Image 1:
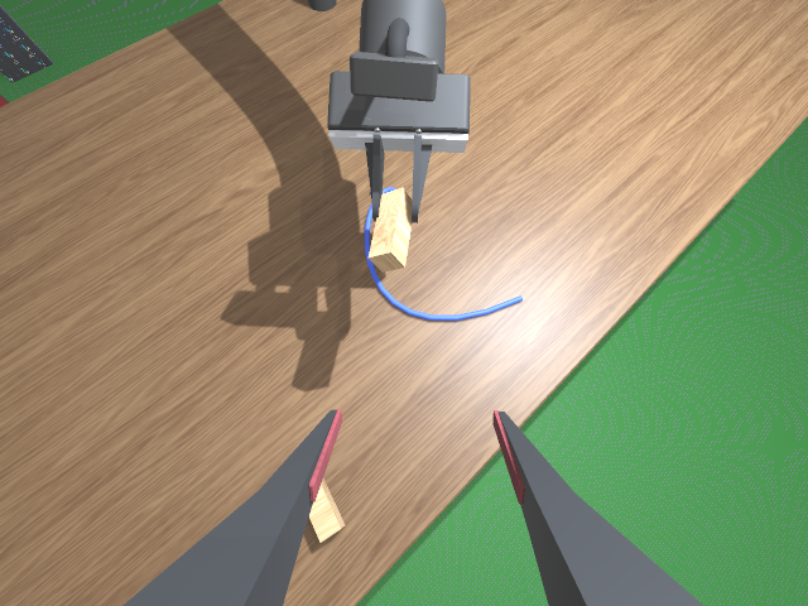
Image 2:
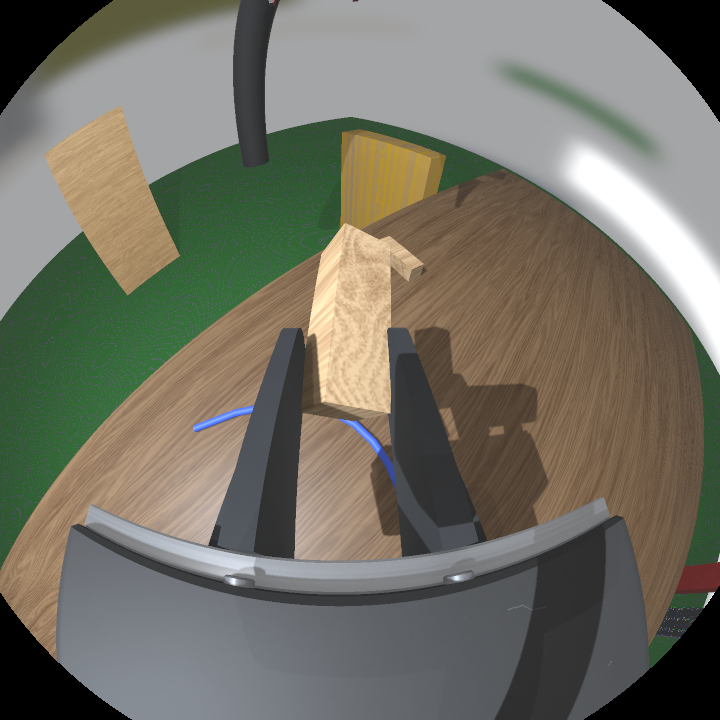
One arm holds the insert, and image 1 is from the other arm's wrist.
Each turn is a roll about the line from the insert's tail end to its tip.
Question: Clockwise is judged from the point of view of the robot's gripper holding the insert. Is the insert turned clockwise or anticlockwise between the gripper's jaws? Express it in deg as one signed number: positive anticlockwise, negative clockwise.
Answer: -29.0
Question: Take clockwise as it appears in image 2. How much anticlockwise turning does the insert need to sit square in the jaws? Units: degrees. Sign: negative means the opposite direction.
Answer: 29.0
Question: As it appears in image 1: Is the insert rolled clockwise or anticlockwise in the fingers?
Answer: anticlockwise
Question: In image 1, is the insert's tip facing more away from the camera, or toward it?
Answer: toward
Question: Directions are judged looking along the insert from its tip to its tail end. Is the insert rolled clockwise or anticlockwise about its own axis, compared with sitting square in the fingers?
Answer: anticlockwise
